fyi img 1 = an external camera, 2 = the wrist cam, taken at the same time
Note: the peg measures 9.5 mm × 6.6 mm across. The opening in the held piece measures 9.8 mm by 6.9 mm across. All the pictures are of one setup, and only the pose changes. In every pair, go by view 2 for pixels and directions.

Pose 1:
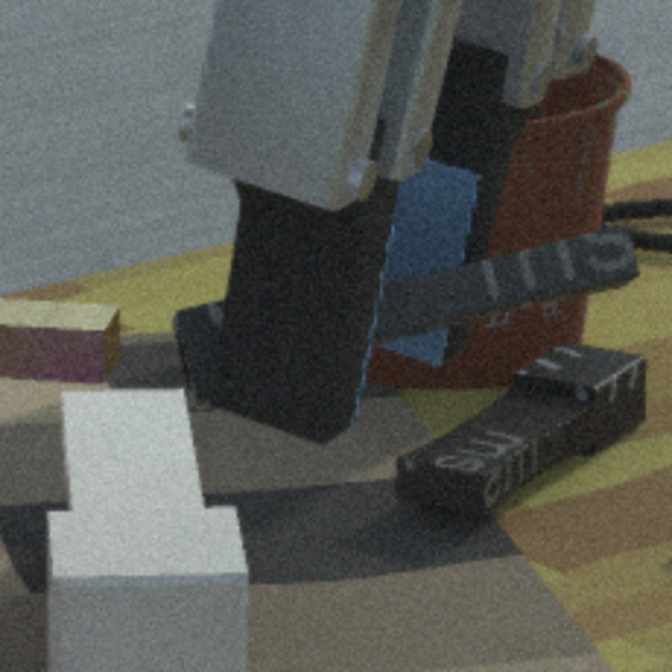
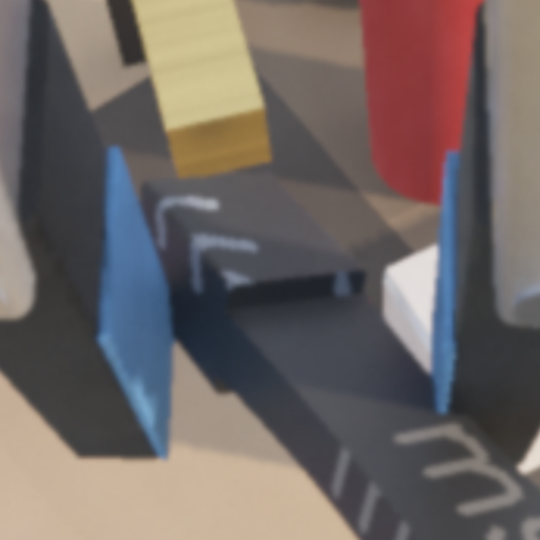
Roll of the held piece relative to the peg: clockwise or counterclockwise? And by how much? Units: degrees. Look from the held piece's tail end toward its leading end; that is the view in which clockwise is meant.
22° clockwise
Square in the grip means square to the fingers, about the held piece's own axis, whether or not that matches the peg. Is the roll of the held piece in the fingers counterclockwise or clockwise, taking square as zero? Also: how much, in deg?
15° clockwise
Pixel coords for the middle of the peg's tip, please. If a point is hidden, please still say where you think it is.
(220, 145)
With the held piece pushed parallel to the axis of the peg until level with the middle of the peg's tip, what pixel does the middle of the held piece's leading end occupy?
(182, 155)

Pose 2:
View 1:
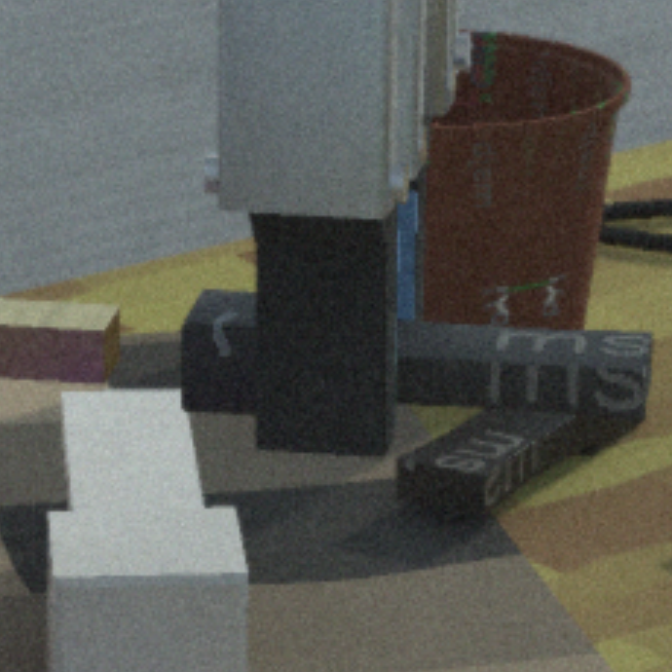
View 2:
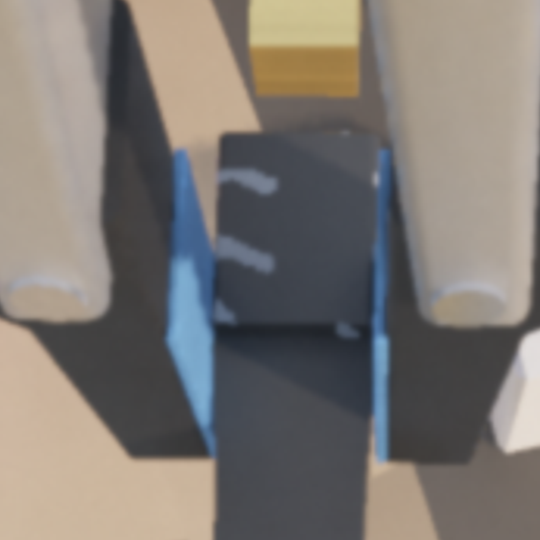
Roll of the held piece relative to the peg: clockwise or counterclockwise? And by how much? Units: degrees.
0°
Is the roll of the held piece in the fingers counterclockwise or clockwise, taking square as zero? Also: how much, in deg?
0°
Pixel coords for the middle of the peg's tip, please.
(305, 71)
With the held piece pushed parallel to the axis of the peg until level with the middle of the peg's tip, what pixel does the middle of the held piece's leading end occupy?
(305, 71)
